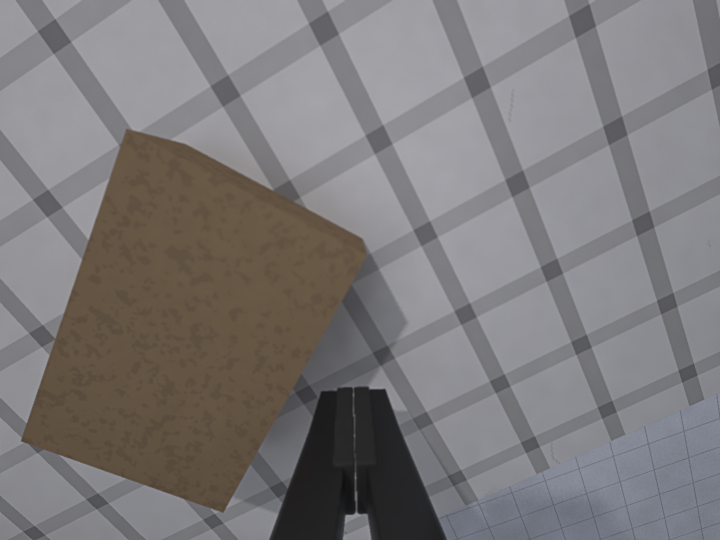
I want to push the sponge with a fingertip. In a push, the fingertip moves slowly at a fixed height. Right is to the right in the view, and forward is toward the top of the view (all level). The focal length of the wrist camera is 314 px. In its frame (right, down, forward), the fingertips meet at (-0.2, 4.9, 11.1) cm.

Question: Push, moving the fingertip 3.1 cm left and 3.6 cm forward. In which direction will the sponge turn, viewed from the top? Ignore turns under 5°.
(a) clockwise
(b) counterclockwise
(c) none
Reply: b
